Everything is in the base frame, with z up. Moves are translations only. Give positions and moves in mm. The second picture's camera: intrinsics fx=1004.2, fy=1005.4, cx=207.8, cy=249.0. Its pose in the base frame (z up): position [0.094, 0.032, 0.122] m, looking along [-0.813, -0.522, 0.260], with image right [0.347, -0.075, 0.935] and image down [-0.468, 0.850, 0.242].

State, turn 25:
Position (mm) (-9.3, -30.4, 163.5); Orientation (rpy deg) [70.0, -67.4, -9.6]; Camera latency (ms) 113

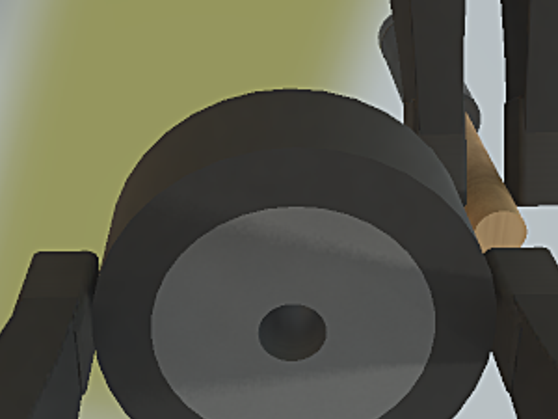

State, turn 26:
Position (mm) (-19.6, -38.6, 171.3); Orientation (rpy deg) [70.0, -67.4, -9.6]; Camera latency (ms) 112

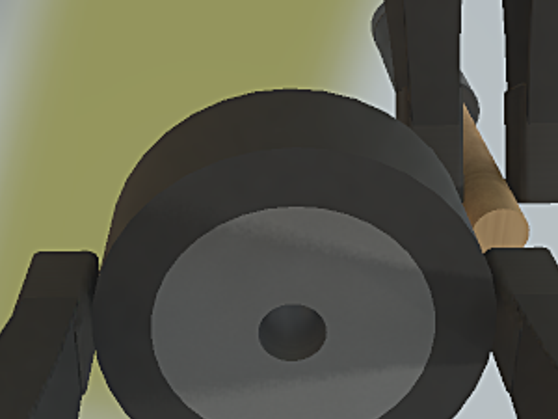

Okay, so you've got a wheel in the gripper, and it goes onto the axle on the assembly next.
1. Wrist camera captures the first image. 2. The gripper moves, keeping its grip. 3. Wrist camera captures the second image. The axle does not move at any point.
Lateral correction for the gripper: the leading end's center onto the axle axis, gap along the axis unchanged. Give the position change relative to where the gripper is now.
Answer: (12.7, -2.2, 30.6)
